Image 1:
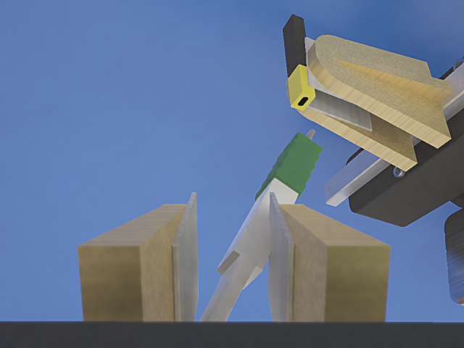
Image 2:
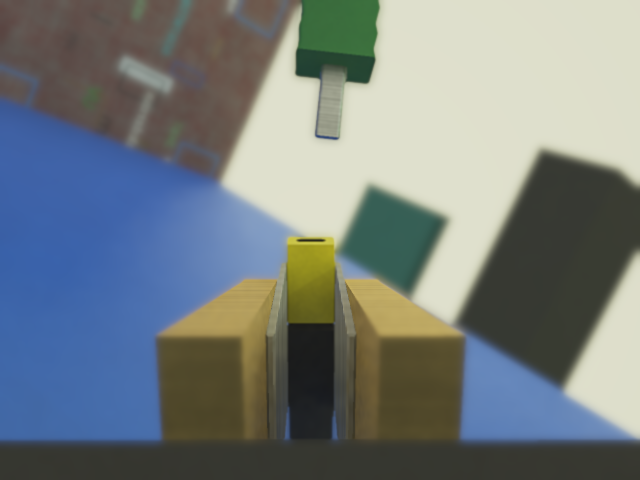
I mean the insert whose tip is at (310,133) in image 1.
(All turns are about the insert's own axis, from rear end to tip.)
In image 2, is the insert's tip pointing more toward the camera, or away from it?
Toward
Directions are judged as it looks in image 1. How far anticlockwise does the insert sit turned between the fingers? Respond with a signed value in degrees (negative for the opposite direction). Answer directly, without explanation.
-26.8
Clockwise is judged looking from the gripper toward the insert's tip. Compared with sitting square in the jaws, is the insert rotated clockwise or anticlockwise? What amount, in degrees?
26.8° clockwise
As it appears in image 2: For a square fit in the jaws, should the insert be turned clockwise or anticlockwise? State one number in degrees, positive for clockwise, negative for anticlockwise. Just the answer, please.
26.8
